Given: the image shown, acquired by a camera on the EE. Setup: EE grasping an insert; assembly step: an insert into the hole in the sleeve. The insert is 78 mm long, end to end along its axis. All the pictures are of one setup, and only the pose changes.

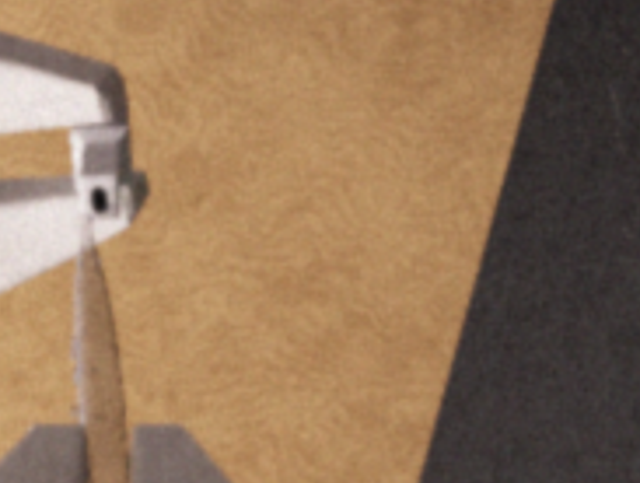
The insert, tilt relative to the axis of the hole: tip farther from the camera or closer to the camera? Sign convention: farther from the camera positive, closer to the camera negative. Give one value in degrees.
4.4

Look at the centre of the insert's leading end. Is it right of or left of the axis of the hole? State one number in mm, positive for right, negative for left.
-1.7

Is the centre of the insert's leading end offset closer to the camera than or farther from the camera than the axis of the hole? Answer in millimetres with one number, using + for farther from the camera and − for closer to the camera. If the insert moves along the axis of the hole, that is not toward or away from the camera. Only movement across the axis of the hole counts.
2.6
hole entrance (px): [99, 200]
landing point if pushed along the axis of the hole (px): [85, 216]

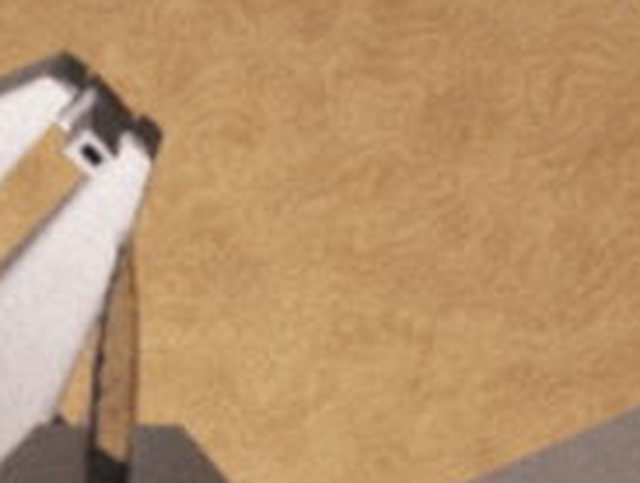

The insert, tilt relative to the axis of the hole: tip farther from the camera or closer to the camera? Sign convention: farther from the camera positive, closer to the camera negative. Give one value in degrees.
2.2

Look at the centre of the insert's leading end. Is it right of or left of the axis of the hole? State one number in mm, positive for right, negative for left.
6.0

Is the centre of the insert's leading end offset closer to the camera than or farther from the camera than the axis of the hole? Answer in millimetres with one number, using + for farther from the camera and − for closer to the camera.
2.0
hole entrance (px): [92, 155]
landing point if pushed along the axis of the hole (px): [129, 171]

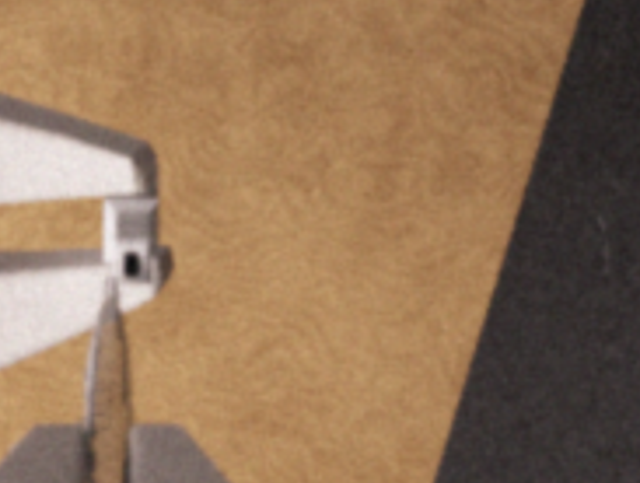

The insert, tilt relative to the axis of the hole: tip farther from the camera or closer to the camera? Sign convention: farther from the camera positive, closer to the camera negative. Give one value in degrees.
6.7

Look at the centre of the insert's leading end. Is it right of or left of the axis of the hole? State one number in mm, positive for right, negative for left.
-2.7

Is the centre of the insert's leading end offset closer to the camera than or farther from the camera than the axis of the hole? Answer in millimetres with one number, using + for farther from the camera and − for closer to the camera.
2.7
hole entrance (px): [131, 264]
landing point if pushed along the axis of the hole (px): [111, 281]

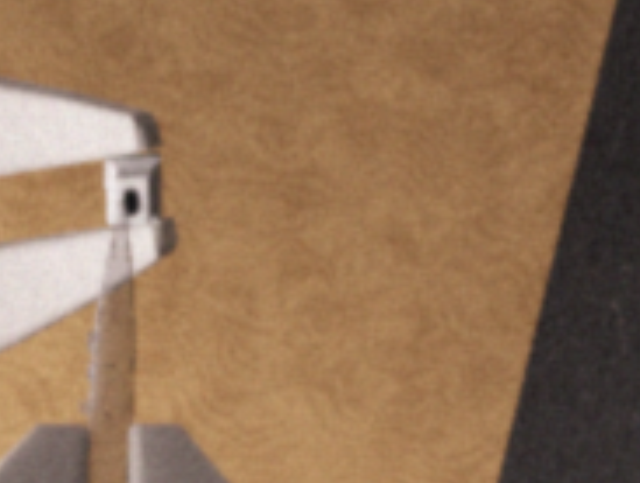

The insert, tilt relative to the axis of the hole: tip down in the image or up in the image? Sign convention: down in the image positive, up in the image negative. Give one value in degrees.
-16.3

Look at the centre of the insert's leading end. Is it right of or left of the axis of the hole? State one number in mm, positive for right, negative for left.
-1.1

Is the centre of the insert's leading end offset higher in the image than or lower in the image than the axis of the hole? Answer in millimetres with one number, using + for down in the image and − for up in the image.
0.3
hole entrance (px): [131, 202]
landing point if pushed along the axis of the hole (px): [124, 204]

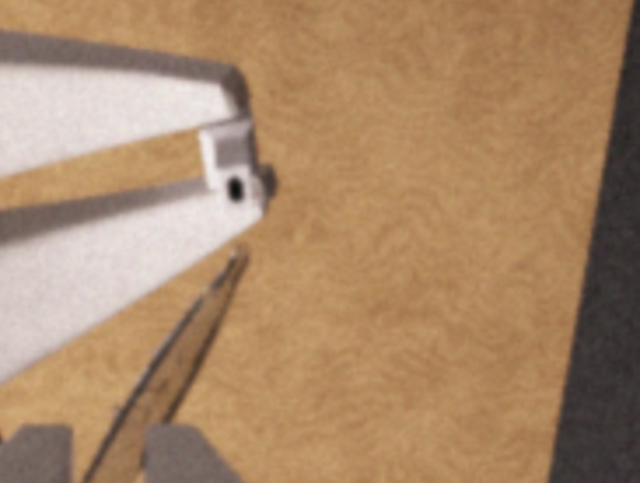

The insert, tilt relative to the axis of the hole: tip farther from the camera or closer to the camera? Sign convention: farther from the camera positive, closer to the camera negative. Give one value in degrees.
7.2

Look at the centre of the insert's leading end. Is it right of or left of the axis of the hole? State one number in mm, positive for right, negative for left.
0.2

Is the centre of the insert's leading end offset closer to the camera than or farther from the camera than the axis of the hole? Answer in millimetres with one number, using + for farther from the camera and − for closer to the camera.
4.2
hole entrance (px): [235, 189]
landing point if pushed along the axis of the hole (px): [240, 216]
